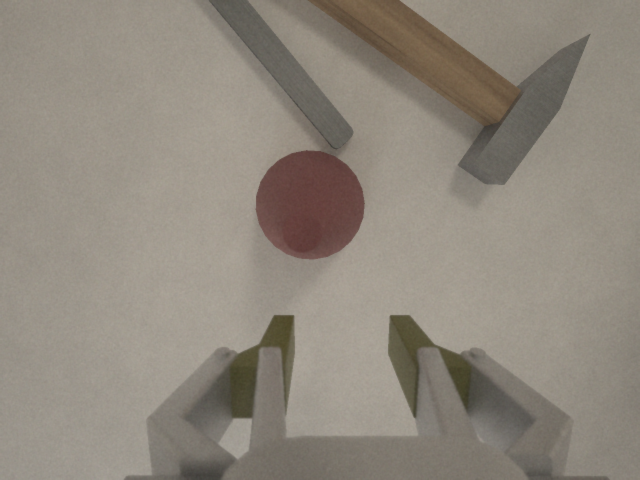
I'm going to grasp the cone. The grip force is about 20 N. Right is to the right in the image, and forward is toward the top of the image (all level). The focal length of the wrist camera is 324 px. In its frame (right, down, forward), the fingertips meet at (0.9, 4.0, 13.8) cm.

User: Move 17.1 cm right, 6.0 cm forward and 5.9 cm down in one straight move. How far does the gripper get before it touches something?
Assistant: All the way

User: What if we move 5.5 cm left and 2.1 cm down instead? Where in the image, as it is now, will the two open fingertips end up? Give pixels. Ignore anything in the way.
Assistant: (184, 314) and (266, 314)
